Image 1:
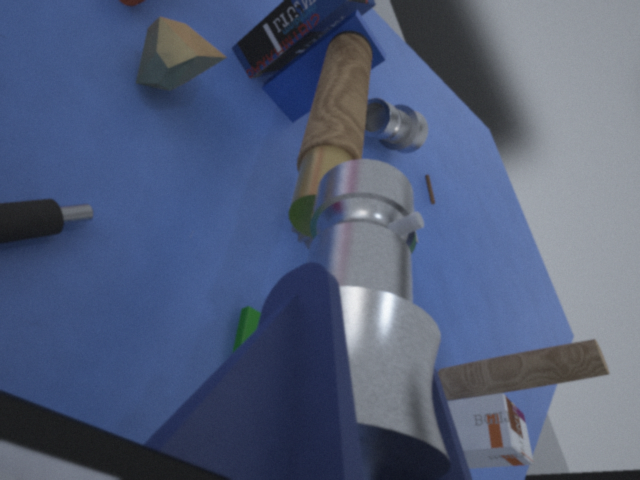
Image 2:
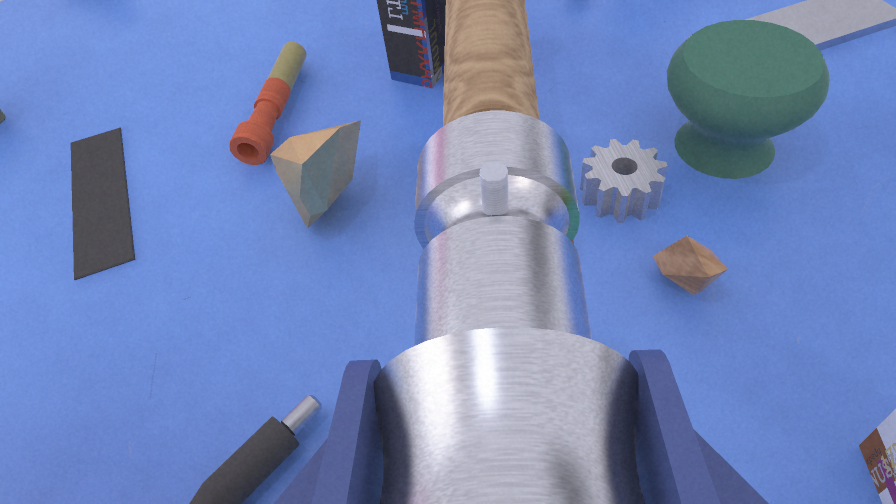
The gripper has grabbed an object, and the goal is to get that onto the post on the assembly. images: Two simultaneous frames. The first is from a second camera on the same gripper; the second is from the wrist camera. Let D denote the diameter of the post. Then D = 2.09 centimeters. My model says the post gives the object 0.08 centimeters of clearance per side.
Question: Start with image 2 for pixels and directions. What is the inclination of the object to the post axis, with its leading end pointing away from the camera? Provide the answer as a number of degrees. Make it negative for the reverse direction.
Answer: 0
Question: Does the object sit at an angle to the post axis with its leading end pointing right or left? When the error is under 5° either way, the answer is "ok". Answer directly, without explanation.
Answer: ok
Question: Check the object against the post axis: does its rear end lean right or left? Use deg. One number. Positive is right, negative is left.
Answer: 0
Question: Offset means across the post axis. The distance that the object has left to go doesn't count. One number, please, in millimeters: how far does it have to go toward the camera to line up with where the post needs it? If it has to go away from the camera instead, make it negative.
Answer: -18.3 mm
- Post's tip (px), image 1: (319, 218)
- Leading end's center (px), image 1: (364, 198)
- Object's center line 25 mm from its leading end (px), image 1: (359, 259)
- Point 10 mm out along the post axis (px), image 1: (315, 239)
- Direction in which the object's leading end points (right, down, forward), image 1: [0.13, -0.74, 0.66]
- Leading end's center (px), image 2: (493, 170)
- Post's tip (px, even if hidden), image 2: (496, 228)
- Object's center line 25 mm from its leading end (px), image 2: (498, 271)
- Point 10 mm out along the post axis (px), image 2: (497, 264)
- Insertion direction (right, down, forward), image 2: [0.01, -0.77, 0.63]
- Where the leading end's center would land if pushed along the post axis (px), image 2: (493, 166)
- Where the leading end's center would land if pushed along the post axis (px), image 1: (364, 196)
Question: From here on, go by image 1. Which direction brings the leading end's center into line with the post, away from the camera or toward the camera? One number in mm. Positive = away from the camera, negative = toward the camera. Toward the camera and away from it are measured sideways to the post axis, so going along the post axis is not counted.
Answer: +12.2
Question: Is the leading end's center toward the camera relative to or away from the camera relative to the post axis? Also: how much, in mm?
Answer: 12.2 mm toward
